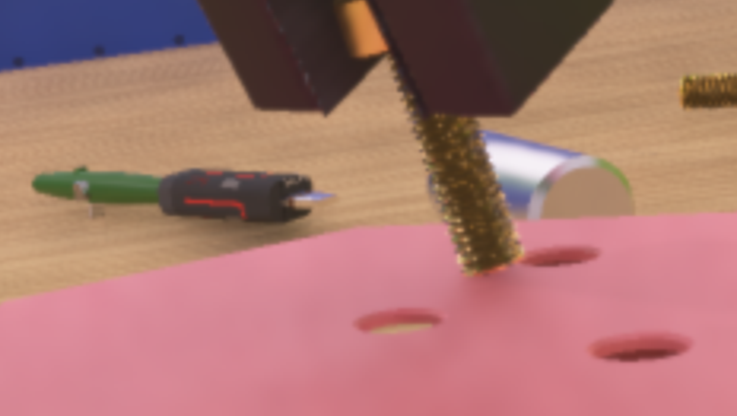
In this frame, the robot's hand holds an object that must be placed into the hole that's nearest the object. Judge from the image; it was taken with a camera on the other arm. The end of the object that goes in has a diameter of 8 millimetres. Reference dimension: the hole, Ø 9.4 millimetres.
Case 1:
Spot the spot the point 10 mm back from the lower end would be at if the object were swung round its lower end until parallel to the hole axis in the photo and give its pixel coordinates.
(486, 181)
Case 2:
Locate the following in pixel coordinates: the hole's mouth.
(558, 255)
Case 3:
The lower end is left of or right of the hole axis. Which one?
left
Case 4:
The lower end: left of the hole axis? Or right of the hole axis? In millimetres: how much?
left, 8 mm
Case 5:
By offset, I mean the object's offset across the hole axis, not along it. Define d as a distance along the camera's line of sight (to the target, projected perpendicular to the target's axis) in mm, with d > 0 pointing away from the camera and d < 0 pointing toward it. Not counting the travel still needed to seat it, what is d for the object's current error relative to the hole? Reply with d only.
-6
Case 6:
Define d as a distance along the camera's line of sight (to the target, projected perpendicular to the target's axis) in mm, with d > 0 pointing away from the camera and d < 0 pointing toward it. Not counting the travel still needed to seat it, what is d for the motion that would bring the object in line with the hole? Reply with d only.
6
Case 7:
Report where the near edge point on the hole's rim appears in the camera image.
(560, 264)
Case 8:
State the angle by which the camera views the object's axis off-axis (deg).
76°
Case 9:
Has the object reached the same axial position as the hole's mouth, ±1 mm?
yes
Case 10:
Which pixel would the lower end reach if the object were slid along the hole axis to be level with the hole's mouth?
(494, 272)
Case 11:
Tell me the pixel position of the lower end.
(493, 264)
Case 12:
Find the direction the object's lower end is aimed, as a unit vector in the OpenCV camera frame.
[0.35, 0.92, 0.19]
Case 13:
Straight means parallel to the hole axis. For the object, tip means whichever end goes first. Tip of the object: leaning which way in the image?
Right
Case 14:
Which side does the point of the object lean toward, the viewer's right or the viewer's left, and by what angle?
The viewer's right, 13°
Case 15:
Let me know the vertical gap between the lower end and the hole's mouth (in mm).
1 mm
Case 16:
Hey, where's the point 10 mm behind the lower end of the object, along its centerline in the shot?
(466, 186)
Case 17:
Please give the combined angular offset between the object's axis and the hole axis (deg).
13°
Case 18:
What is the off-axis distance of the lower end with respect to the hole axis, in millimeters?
10 mm
